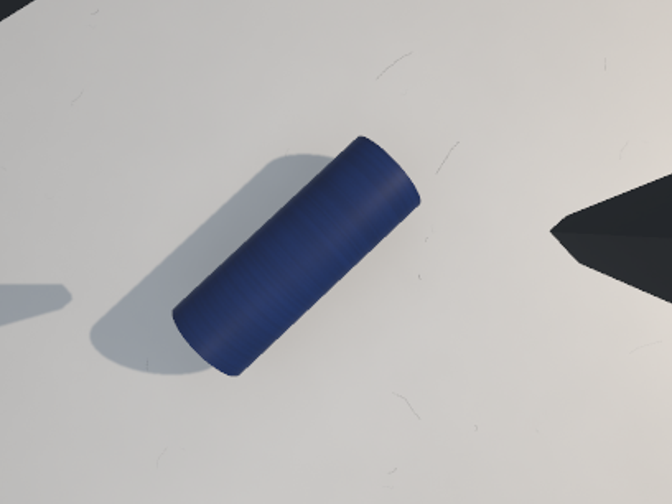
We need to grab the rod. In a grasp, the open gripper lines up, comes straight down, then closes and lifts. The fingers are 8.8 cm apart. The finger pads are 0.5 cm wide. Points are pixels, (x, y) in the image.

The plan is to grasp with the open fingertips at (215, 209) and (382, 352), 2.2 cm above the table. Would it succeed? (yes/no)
yes
